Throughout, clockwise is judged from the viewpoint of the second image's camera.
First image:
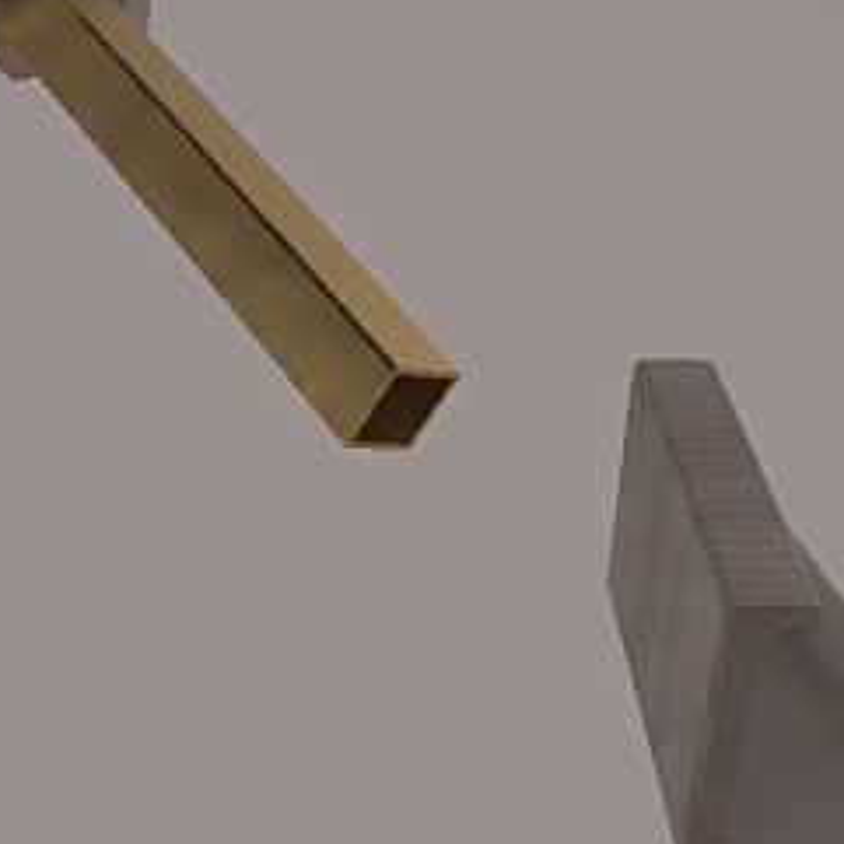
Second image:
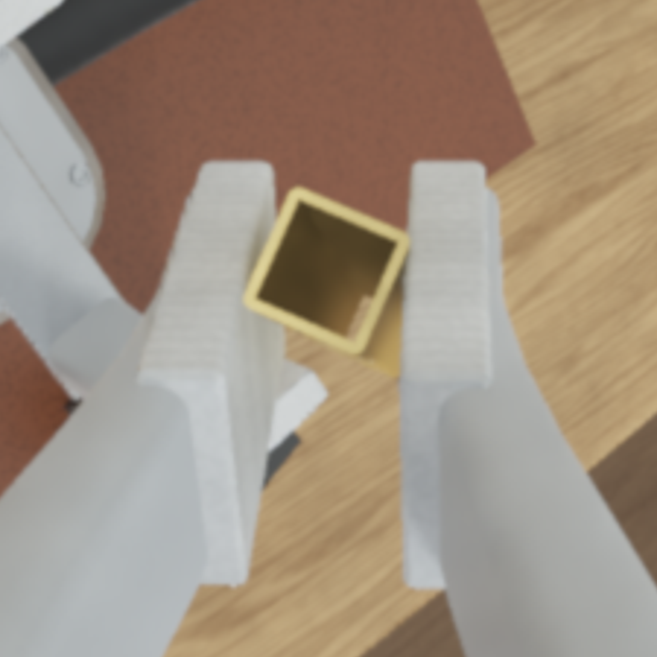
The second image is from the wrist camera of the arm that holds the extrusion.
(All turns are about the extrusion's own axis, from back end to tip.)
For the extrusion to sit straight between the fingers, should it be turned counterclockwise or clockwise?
counterclockwise

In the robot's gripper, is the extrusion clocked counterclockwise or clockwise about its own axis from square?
clockwise

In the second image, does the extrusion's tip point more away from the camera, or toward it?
away
